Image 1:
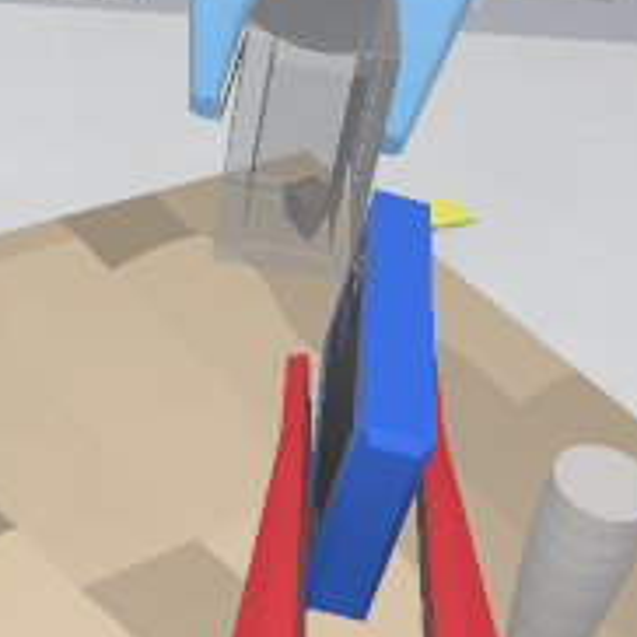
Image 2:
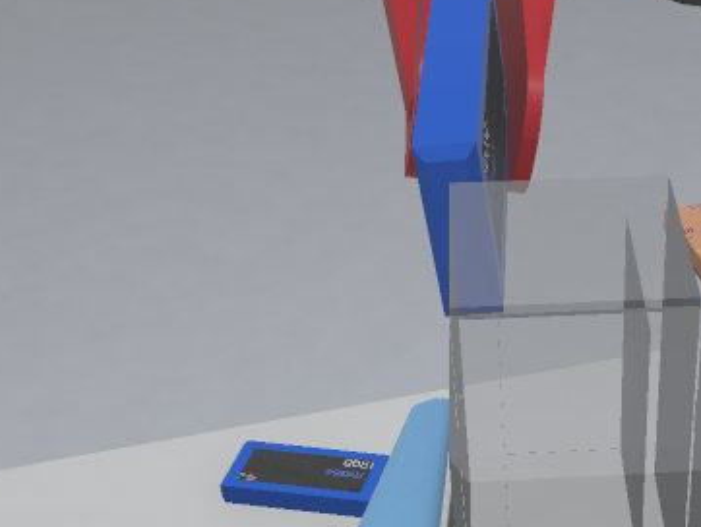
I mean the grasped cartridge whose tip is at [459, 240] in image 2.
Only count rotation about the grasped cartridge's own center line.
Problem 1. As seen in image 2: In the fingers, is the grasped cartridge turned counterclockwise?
yes

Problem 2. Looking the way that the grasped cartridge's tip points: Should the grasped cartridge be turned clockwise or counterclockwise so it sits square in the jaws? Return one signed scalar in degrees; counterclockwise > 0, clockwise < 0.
17

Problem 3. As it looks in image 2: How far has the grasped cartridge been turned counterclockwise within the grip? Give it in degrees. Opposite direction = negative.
17

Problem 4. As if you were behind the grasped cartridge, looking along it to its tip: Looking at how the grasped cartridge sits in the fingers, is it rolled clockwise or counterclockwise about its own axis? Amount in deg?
17° clockwise
